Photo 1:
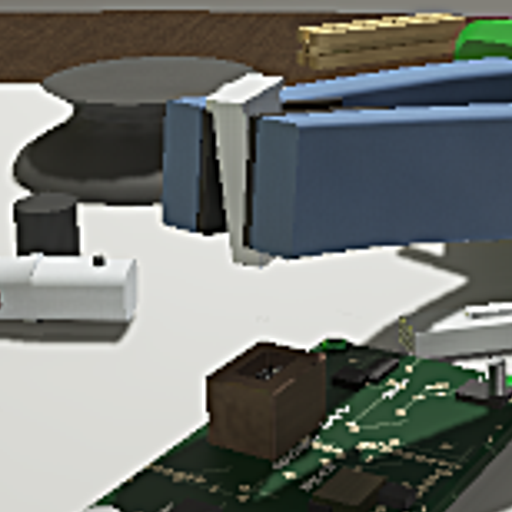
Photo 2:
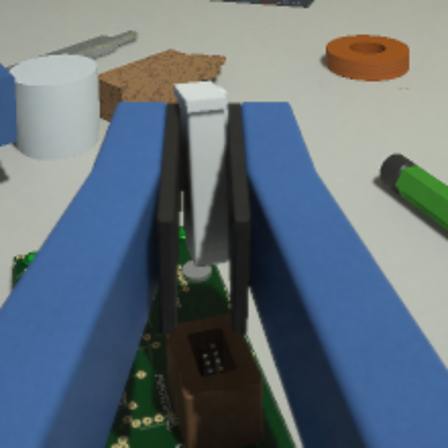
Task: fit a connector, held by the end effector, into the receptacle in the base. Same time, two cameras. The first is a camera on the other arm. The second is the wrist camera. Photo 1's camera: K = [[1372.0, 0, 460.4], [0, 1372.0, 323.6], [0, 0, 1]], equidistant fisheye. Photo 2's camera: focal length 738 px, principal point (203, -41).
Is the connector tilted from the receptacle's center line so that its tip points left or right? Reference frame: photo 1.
right

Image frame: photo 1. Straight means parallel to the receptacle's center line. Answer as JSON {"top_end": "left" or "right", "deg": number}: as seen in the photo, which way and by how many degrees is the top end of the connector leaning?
{"top_end": "left", "deg": 5}

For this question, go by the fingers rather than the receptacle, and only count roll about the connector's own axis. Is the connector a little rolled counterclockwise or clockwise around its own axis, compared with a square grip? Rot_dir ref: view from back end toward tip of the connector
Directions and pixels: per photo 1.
counterclockwise

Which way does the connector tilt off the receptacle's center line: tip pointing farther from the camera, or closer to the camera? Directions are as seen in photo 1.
farther

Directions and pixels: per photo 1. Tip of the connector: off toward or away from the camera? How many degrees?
Away, 6°

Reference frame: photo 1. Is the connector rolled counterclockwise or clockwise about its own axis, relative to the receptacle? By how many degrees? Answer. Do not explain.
1 degree clockwise

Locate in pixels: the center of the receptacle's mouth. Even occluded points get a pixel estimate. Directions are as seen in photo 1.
(266, 365)

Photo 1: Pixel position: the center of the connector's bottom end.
(264, 253)

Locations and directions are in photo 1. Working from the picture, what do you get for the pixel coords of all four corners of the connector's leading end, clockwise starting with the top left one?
(230, 263), (265, 237), (297, 242), (262, 269)

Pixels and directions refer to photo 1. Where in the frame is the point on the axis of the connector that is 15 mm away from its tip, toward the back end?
(254, 172)

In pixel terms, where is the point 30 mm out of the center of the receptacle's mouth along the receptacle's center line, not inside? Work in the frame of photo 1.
(262, 203)

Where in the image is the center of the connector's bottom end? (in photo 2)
(206, 251)

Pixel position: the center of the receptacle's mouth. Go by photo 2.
(211, 351)

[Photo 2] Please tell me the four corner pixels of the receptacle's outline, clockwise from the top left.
(186, 334), (221, 327), (238, 369), (200, 377)

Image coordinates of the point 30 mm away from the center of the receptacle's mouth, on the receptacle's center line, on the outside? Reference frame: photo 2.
(206, 207)

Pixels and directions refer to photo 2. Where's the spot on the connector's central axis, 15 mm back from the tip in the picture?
(202, 171)

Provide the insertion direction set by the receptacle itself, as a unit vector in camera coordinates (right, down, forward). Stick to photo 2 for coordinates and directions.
[0.03, 0.98, 0.21]

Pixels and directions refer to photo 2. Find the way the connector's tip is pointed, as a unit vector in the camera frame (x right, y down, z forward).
[0.05, 1.00, 0.08]

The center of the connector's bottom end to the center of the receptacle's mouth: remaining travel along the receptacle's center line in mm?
21 mm

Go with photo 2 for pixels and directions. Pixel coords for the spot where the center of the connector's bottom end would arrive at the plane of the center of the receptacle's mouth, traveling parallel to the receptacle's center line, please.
(210, 351)

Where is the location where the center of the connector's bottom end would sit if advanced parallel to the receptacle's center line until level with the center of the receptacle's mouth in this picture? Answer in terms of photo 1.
(267, 365)

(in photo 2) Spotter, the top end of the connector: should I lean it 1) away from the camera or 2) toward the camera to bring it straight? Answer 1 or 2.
2

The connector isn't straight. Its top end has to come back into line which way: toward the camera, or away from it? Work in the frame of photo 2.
toward
